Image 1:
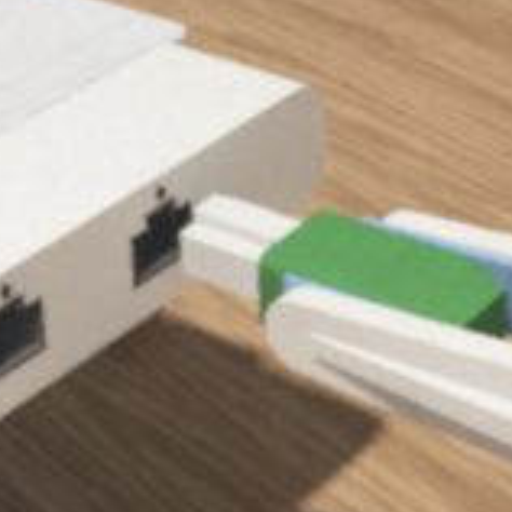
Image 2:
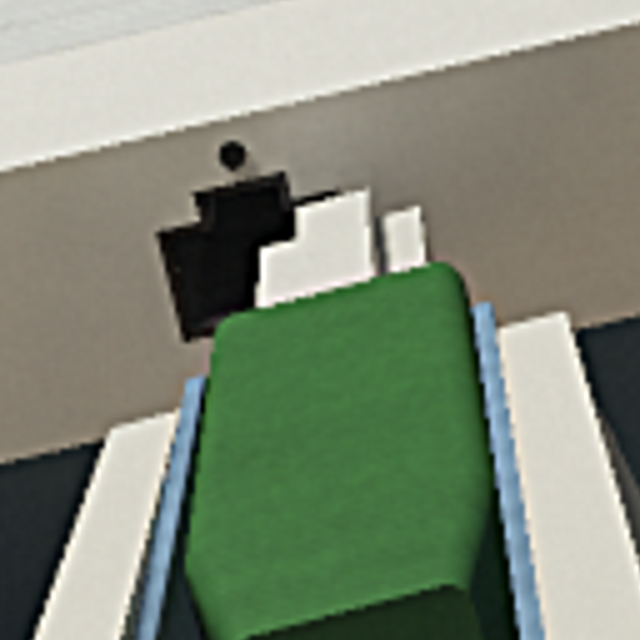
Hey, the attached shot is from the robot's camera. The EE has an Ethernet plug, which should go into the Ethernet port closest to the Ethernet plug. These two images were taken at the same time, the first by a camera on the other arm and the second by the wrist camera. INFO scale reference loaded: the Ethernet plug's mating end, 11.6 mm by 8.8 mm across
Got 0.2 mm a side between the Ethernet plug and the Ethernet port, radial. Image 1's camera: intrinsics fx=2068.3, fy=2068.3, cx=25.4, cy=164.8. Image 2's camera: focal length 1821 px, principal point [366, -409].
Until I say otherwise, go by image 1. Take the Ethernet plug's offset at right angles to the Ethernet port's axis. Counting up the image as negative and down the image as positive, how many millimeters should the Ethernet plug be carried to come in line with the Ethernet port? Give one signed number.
+3.5 mm

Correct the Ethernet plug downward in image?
Yes

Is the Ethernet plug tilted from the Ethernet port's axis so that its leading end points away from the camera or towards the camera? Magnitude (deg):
Towards, 0.7°

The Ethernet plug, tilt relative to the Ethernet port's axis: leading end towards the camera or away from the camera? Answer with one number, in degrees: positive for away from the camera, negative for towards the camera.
-0.7

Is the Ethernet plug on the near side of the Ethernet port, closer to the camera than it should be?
No
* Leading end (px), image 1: [205, 234]
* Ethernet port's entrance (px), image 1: [162, 244]
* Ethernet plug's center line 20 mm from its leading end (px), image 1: [320, 276]
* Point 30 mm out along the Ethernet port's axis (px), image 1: [336, 311]
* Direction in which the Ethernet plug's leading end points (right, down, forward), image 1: [-0.74, -0.27, 0.62]
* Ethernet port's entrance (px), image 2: [259, 266]
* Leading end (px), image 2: [351, 270]
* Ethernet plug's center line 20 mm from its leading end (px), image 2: [357, 413]
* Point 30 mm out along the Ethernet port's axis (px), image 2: [234, 498]
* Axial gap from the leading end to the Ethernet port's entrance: 2.4 mm
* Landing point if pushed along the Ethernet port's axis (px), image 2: [351, 256]
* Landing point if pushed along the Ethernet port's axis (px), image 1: [192, 229]

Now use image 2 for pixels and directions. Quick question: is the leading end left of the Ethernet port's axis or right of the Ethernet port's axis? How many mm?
Right, 6.7 mm
